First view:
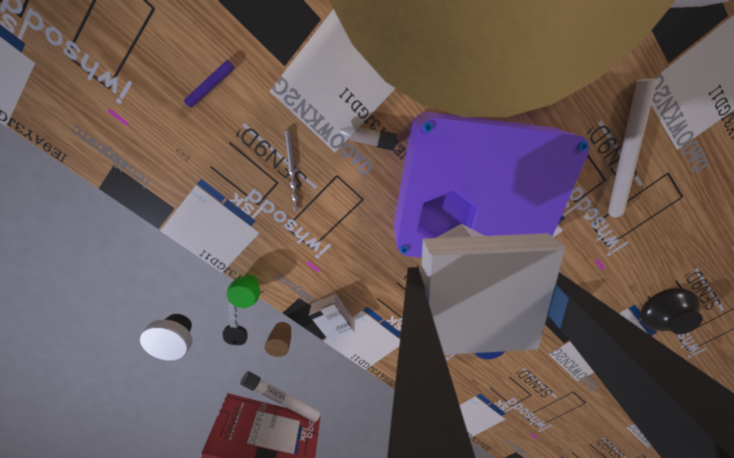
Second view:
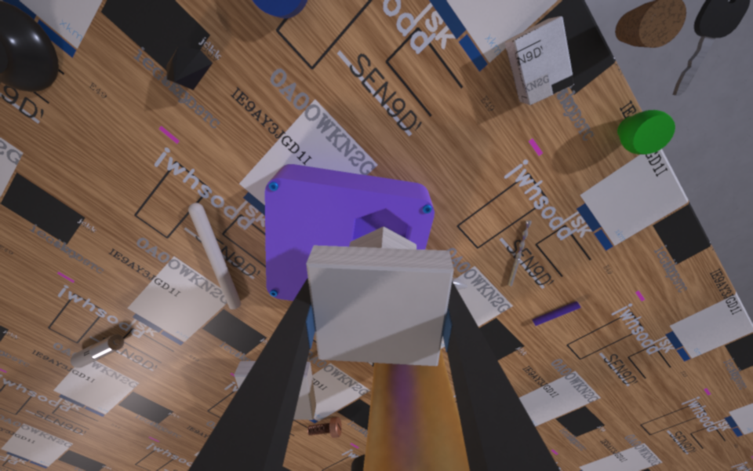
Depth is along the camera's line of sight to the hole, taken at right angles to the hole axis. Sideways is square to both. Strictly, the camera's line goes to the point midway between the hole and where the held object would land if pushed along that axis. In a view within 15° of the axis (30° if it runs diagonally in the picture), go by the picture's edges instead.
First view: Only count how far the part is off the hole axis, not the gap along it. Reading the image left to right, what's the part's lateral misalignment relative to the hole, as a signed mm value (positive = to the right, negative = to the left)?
-4 mm

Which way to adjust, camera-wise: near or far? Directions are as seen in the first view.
Near.

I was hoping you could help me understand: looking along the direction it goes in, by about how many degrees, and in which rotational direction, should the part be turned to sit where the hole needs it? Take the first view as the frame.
8° clockwise

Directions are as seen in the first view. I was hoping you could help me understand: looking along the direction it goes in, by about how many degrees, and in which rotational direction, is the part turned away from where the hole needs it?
8° counterclockwise

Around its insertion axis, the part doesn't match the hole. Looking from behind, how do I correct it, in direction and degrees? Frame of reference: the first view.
Clockwise by 8°

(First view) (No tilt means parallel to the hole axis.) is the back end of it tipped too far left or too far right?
right

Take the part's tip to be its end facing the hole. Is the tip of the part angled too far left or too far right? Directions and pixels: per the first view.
Too far left
